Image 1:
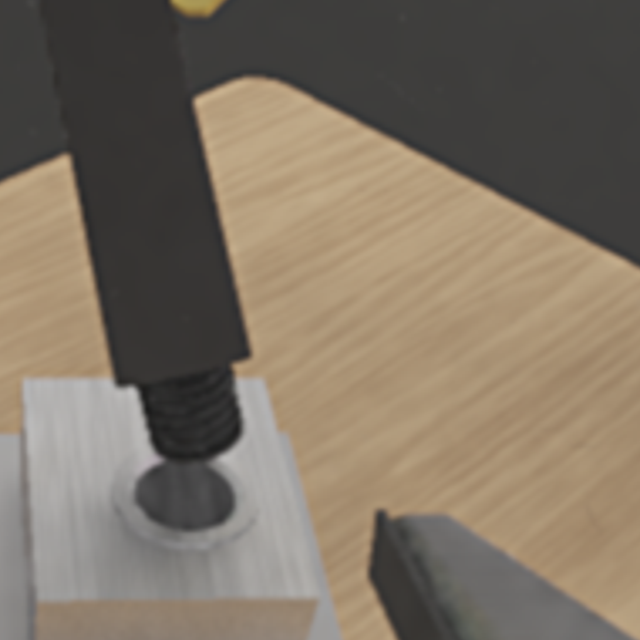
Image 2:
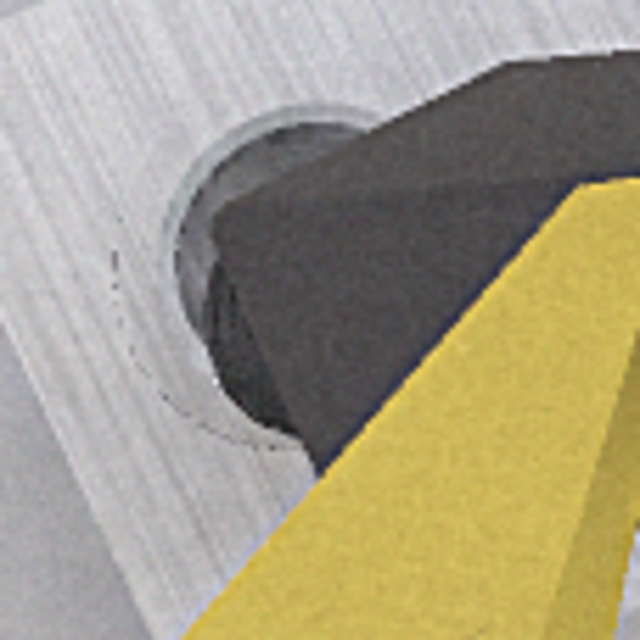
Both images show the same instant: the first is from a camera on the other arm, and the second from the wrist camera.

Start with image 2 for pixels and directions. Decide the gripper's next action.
Tilt the held table leg's rear end 18° left, pivoting on its tip. Shift the held table leg 0.5 mm left and 3.6 mm up in the image. Then push it straight in.
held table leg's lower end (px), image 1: (197, 437)
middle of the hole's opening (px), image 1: (185, 489)
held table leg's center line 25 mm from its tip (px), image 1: (169, 304)
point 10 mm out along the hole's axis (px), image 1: (193, 445)
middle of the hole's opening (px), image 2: (314, 253)
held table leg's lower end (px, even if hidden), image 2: (323, 307)
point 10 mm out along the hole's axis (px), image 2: (320, 247)
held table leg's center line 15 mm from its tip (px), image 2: (417, 299)
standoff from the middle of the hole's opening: 8.6 mm
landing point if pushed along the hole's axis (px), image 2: (317, 310)
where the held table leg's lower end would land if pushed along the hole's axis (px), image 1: (191, 475)
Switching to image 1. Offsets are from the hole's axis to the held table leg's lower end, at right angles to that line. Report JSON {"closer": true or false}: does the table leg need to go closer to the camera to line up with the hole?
{"closer": true}
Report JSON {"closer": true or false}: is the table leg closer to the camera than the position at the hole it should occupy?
{"closer": false}
